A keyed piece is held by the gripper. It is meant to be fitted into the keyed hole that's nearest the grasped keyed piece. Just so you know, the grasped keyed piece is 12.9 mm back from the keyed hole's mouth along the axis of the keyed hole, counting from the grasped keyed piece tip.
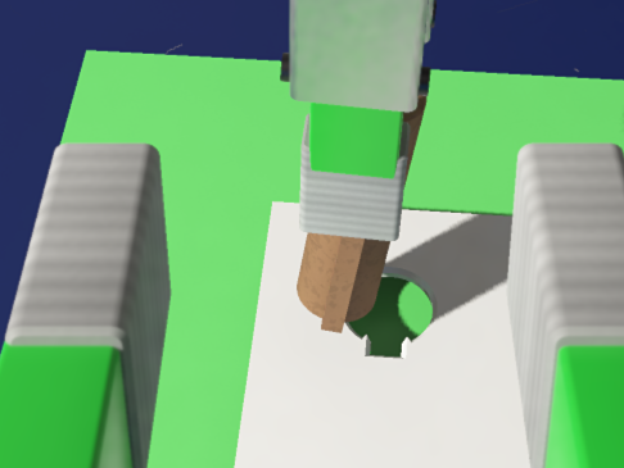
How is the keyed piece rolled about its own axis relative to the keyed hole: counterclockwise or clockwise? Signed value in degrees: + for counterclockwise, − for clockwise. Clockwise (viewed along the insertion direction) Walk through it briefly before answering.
Across its tip, its midline runs from (298,285) to (373,299)
Matched to the keyed hole, that would run from (298,286) to (373,298)
So it's rolled about 1° clockwise
=> -1
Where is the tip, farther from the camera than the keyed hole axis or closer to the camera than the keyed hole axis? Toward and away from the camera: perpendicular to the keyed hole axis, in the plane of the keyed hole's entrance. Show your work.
Tip at (336,292), keyed hole at (389,306)
Gap along the axis ≈ 12.9 mm
Pushed straight in, it lands at (336,327)
Its miss has a component of 22.1 px closer to the camera
Scale that way ≈ 3.8 px/mm
Offset = 22.1 / 3.8 = 5.8 mm
=> Closer
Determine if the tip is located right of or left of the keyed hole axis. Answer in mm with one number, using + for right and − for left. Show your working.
Tip at (336,292), keyed hole at (389,306)
Gap along the axis ≈ 12.9 mm
Pushed straight in, it lands at (336,327)
Its miss has a component of 52.3 px left
Scale that way ≈ 4.56 px/mm
Offset = 52.3 / 4.56 = 11.5 mm
=> -11.5
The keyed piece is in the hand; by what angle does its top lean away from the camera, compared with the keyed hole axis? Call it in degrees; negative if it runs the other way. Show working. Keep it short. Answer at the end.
Tip at (336,292)
10 mm back along its center line: (343,260)
If it were straight, that would be at (335,264)
The difference has a component of 4.2 px farther from the camera
At about 3.9 px/mm, that's 4.2 / 3.9 = 1.1 mm
Its top leans asin(1.1 / 10) = 6° that way, so its tip points closer to the camera
=> 6
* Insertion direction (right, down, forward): [0.00, 0.69, 0.73]
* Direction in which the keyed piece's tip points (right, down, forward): [-0.15, 0.75, 0.64]
